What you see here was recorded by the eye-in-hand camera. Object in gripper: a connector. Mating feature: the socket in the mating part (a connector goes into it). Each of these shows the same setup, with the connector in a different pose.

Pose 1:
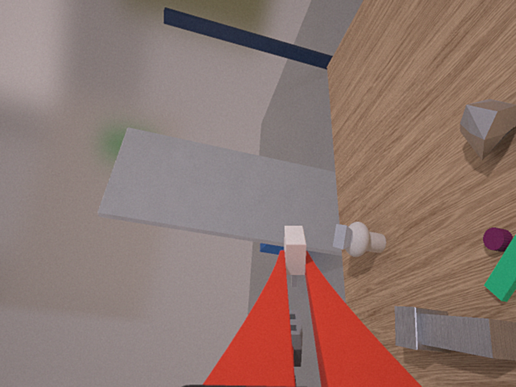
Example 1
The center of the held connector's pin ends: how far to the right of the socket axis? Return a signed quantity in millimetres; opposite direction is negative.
0.0
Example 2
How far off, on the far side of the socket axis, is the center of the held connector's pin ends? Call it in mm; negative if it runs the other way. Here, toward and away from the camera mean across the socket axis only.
0.0
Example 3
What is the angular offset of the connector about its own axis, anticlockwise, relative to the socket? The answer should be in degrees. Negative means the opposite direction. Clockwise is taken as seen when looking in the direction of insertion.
0
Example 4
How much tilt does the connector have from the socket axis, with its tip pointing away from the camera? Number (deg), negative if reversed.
0

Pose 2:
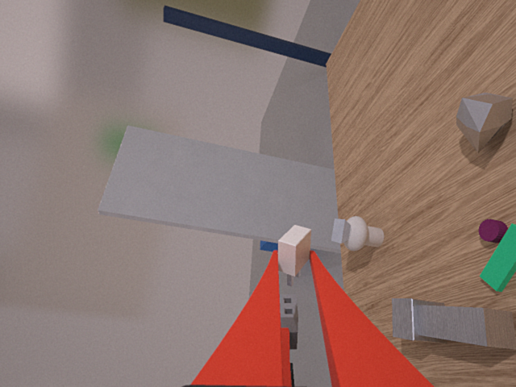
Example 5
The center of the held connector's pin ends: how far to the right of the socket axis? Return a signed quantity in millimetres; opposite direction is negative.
2.6
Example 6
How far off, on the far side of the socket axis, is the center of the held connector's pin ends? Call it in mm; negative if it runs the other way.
-6.4
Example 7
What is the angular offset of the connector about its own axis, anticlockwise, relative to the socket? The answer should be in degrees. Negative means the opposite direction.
-30
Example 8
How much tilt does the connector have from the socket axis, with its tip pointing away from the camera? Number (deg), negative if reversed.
0

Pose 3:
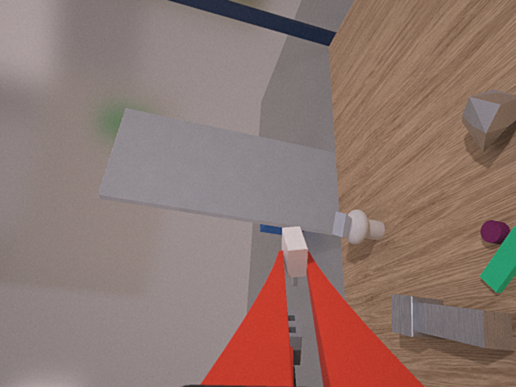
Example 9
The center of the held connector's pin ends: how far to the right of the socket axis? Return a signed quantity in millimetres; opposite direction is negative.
-0.2
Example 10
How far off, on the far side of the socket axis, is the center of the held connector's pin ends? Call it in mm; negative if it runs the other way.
-0.3
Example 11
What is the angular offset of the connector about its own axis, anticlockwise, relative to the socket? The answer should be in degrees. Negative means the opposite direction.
7
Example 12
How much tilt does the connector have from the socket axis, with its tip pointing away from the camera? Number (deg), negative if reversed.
4

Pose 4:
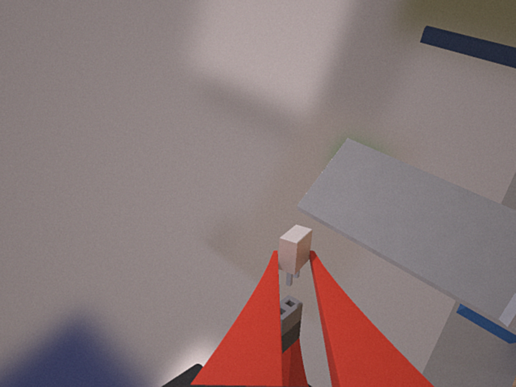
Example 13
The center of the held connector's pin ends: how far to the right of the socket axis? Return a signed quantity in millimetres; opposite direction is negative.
2.5
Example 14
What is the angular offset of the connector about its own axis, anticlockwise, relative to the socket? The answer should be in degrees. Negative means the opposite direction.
10
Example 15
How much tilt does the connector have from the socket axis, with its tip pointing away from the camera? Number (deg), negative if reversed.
0

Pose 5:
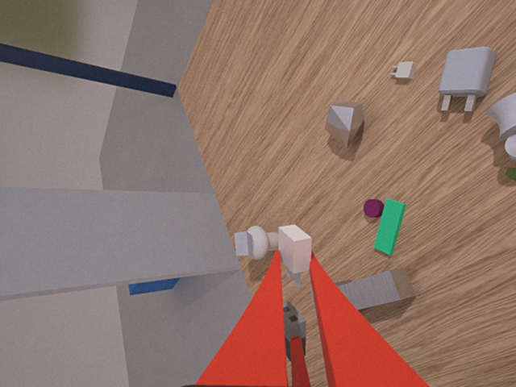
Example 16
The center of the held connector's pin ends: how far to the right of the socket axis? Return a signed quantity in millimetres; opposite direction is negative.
2.3
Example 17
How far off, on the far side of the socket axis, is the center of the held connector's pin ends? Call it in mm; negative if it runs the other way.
-3.2
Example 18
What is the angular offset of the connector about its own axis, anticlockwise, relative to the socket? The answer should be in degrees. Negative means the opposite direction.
-6
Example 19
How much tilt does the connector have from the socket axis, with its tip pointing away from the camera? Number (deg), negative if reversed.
-3

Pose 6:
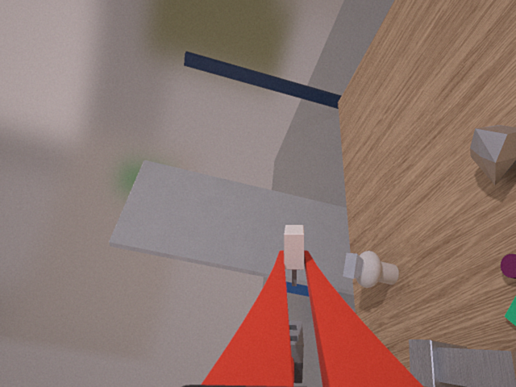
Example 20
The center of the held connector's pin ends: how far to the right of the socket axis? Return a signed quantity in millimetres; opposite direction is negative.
-0.1
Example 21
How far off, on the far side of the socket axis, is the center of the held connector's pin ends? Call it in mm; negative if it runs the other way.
3.2
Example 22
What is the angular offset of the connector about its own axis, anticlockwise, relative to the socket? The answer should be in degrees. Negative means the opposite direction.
-2
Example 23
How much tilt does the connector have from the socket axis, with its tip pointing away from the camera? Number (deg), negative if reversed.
-8

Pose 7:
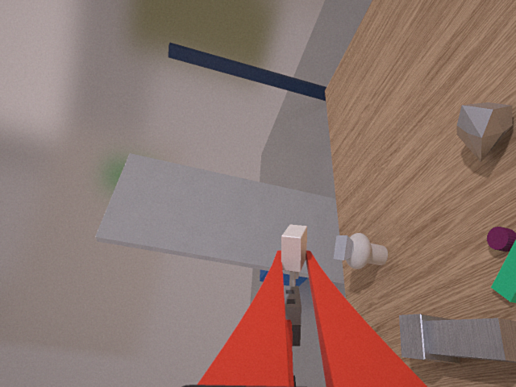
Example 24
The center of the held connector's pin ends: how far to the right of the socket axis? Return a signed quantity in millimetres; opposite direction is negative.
1.7
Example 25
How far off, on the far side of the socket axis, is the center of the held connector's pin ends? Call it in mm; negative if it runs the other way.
-0.8
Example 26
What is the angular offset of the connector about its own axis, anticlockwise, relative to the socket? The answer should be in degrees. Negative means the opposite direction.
-16
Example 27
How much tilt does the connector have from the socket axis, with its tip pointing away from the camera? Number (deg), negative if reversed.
-5

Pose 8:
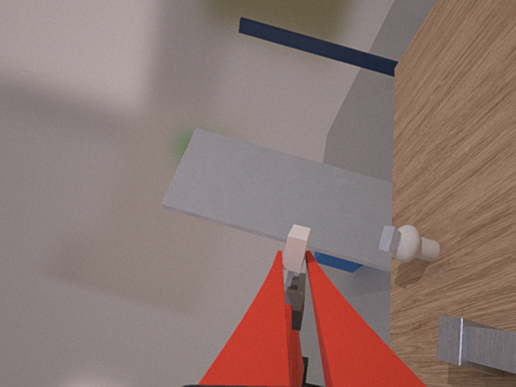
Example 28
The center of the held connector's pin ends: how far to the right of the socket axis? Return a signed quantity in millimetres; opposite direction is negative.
-2.6
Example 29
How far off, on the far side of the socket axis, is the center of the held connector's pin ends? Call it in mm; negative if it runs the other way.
-5.7
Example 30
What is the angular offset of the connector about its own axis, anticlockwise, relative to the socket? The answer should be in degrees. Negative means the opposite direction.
-2
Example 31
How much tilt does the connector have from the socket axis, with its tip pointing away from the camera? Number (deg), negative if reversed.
-7
